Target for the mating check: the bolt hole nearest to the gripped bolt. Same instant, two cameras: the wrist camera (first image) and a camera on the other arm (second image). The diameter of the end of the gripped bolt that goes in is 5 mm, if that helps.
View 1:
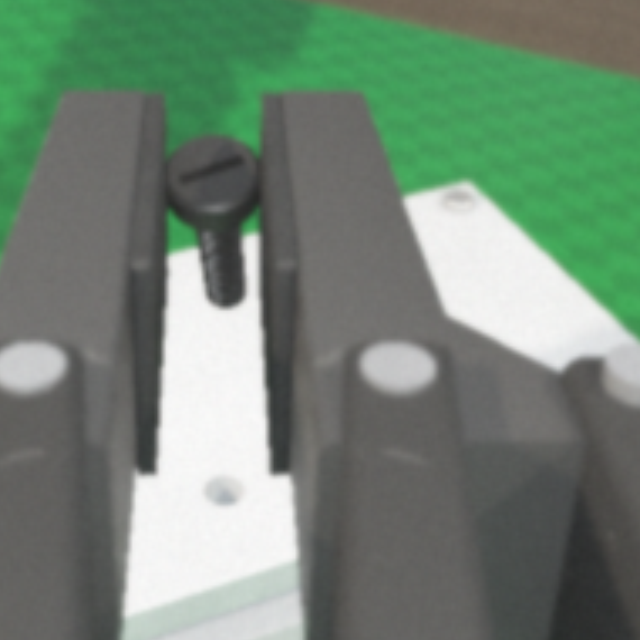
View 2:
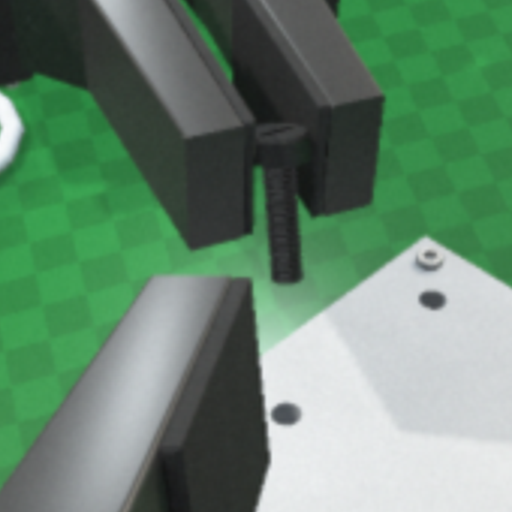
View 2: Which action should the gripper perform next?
Tilt the gripped bolt's tail end 4° to the right and 20° toward the viewer, pivoting on its tip. Move the gripped bolt 0.6 mm away from the viewer. Then push it straight in.
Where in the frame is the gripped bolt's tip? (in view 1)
(226, 292)
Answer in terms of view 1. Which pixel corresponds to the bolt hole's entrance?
(223, 490)
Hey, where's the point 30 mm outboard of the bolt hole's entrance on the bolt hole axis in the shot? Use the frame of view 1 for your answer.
(226, 302)
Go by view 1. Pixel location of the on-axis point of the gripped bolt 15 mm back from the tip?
(216, 213)
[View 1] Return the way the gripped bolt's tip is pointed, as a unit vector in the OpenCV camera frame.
[0.07, 0.57, 0.82]
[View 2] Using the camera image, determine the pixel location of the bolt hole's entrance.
(286, 414)
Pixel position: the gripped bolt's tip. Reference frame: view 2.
(287, 279)
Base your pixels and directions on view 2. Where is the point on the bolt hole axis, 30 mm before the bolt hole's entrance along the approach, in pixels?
(285, 281)
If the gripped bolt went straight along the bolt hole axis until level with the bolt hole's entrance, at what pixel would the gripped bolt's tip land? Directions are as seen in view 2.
(287, 416)
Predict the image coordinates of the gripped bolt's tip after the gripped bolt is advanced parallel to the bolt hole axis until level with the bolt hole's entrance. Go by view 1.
(223, 486)
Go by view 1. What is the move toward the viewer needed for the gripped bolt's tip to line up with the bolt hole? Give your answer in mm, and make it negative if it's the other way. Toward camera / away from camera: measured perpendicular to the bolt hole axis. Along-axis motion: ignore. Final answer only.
0.6
